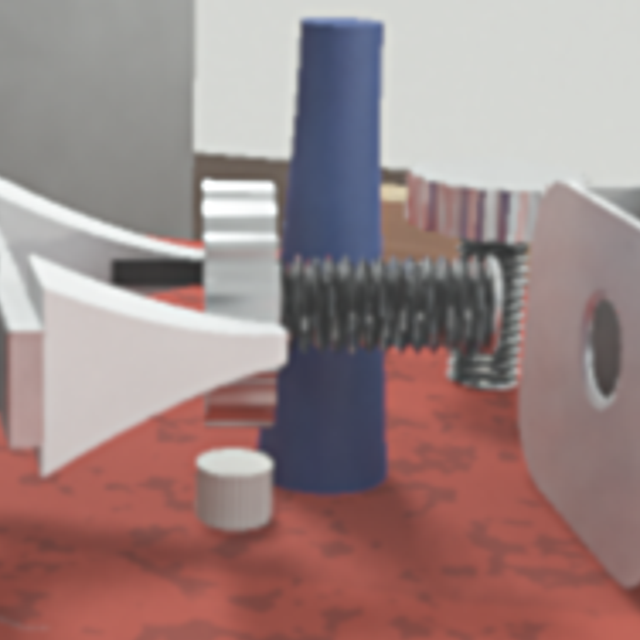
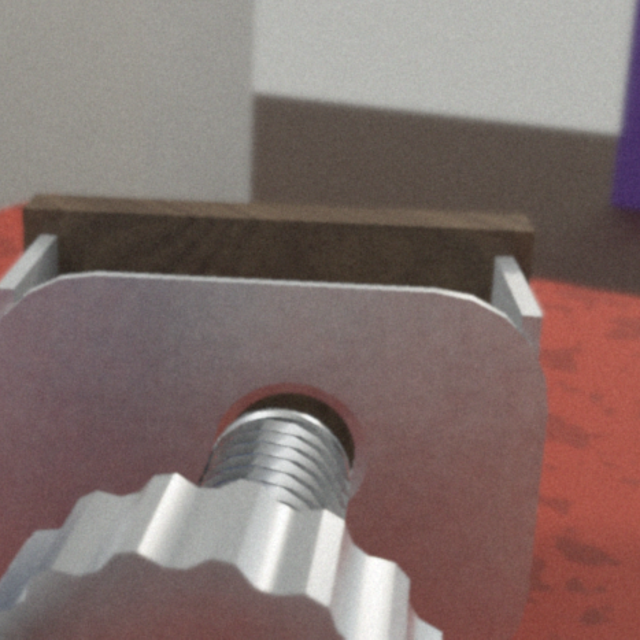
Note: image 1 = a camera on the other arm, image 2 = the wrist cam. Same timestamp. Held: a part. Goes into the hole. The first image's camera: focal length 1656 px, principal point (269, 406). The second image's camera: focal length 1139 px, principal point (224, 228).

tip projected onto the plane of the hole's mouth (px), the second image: (286, 401)
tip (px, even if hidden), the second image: (280, 471)
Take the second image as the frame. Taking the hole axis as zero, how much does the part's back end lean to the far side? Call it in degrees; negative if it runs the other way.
+1
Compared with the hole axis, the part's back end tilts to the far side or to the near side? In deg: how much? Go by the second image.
far side, 1°
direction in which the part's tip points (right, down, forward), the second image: [0.20, -0.29, 0.94]
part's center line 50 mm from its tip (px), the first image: (243, 305)
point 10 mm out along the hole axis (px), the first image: (552, 349)
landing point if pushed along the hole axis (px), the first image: (603, 305)
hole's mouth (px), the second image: (290, 454)
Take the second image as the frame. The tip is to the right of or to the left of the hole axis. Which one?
left
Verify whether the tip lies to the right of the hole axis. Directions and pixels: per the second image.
no
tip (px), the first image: (494, 305)
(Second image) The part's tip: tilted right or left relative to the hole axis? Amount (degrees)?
right, 6°
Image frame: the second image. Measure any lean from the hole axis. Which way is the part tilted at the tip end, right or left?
Right
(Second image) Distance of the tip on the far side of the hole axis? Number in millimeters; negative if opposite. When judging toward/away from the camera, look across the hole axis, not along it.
-9.0
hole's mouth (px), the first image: (600, 349)
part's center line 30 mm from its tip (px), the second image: (240, 602)
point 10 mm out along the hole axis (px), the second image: (287, 485)
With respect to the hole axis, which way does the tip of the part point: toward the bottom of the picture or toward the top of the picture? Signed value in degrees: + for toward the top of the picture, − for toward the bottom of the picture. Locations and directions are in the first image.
0
